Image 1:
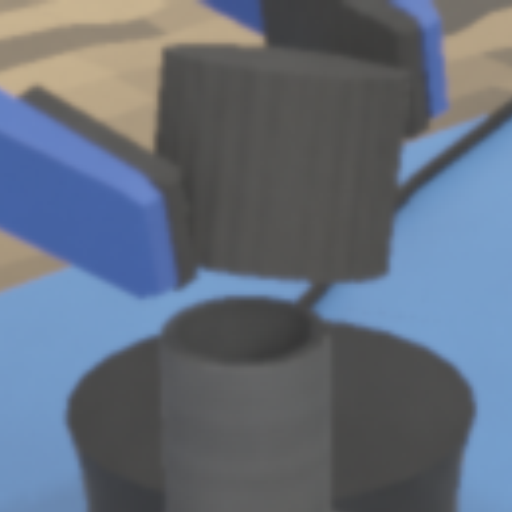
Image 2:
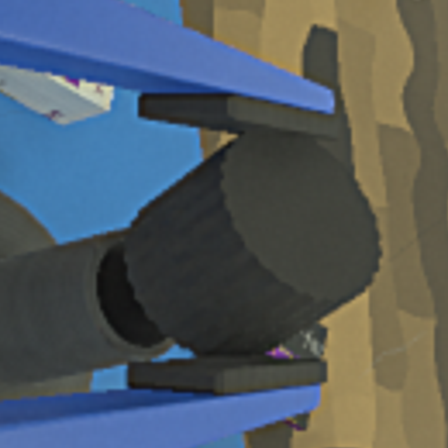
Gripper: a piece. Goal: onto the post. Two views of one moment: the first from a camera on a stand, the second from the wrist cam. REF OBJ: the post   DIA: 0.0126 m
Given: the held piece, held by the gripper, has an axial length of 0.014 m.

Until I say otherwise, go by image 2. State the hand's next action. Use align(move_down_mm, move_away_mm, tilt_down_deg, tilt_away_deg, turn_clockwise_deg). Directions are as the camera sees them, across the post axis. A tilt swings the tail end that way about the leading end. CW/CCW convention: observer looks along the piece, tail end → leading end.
align(-0.2, -2.4, 16, 5, 0)
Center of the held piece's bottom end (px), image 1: (266, 260)
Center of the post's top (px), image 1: (244, 330)
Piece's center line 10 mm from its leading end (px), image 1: (281, 117)
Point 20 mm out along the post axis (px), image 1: (238, 65)
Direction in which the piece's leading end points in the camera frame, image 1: [-0.10, 0.93, 0.36]
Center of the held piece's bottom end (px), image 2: (209, 279)
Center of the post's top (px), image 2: (140, 293)
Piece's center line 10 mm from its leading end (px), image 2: (277, 231)
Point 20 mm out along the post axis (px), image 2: (310, 253)
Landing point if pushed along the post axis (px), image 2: (158, 290)
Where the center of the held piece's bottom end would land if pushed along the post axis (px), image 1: (268, 339)
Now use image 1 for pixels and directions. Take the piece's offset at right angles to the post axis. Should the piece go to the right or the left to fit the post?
It should go to the left.
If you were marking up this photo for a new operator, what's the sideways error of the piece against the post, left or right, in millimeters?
Right, 2 mm
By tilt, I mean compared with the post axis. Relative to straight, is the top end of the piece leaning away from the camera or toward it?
It leans 15 degrees away from the camera.
